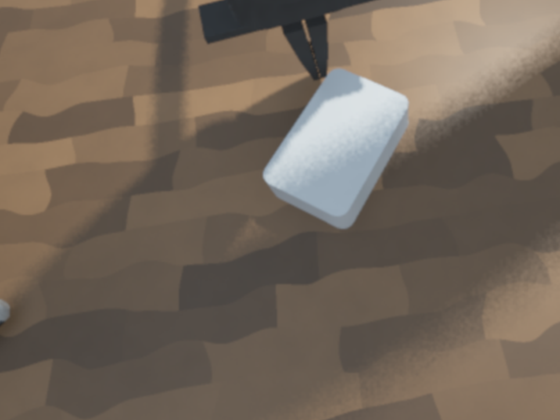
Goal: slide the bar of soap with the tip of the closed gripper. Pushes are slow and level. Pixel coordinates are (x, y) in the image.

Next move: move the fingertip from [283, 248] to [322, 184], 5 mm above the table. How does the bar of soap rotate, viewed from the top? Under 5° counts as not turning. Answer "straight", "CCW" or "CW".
straight
